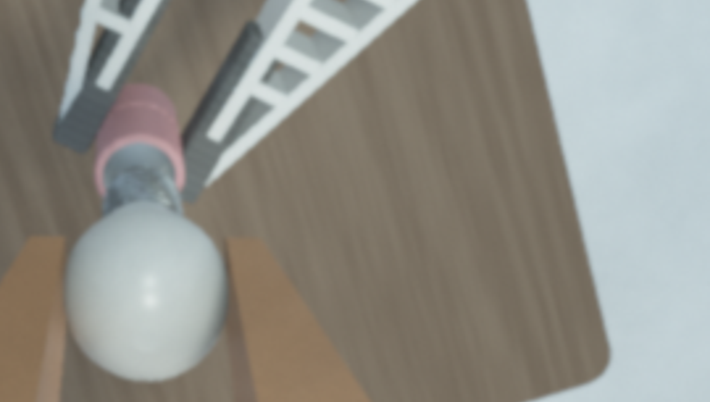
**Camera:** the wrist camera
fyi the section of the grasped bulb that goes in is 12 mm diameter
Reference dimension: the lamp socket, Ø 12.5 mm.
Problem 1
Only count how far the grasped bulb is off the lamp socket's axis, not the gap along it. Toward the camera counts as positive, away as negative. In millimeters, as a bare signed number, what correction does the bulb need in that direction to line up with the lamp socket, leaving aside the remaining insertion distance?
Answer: -3.6
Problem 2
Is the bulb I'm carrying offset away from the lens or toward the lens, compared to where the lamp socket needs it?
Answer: It's offset toward the lens.
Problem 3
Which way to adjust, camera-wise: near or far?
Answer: Far.
